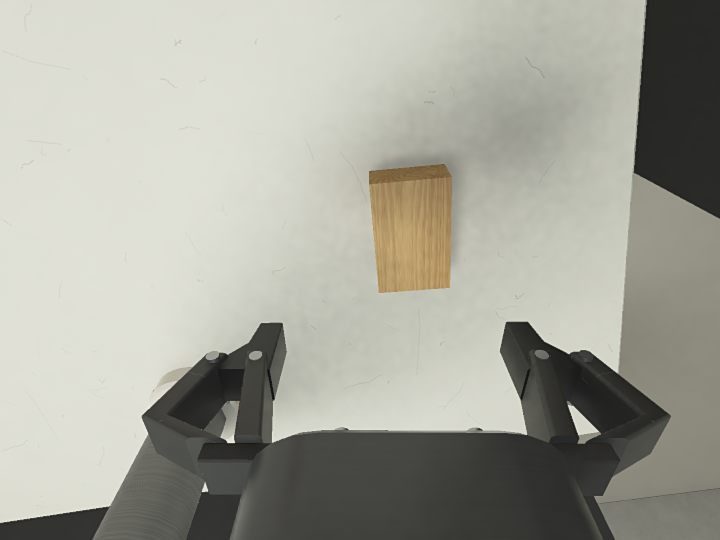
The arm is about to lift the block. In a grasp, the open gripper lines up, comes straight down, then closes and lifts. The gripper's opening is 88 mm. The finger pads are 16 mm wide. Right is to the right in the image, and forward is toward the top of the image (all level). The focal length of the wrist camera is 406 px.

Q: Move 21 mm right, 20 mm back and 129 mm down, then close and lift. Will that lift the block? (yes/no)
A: yes

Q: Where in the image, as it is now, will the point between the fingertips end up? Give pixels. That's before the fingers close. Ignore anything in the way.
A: [411, 239]

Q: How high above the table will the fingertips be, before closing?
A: 24 mm
